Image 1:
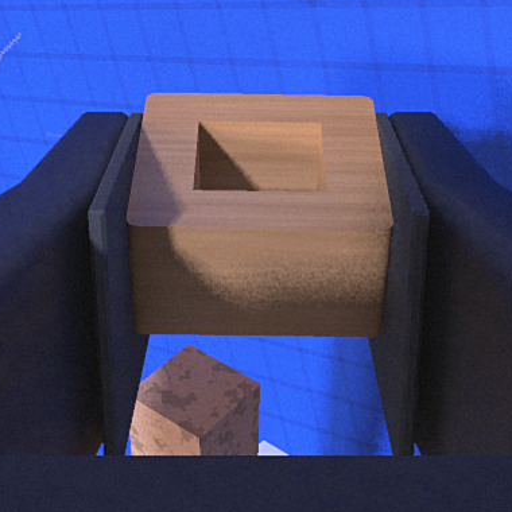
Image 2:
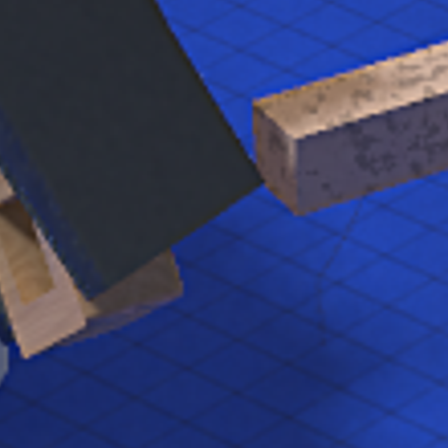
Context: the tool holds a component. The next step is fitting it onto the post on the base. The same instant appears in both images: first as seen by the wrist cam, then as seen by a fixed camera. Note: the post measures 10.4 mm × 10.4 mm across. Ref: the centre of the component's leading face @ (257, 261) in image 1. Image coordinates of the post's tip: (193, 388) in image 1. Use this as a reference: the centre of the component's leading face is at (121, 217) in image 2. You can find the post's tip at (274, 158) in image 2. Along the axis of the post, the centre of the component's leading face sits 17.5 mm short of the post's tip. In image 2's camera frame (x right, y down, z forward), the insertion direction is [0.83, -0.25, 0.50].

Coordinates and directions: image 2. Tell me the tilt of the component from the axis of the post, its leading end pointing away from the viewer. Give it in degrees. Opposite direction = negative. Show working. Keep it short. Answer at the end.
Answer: If it were straight, the component would be seen about 69° from end-on
It's seen about 69° from end-on
Its tail end leans 69 - 69 = 0°
Answer: 0

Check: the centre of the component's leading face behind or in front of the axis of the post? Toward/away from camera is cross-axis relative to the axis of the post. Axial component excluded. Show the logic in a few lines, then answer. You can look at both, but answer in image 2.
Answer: Image 2: leading end at (121, 217), post at (274, 158)
Image 1: leading end at (257, 261), post at (193, 388)
Let g be the gap along the axis, d the offset away from image 2's camera, and s the offset downward in image 2
s ≈ 1.2 mm
In image 2 it looks 18.7 mm out along the axis: 0.92 g + 0.39 d = 18.7
In image 1 it looks 6.7 mm across the axis (right is positive): 0.99 d + 0.15 s = 6.7
Solving: g = 17.5 mm, d = 6.6 mm
Answer: behind
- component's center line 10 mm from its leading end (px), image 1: (259, 178)
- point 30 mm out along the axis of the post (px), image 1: (188, 158)
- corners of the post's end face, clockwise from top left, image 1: (126, 394), (188, 343), (260, 383), (199, 438)
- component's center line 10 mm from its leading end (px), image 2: (43, 241)
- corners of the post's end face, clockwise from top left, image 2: (251, 101), (294, 138), (298, 216), (255, 178)
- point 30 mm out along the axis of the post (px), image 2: (39, 231)
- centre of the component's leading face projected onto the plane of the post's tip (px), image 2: (256, 175)
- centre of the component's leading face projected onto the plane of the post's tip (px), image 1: (254, 385)
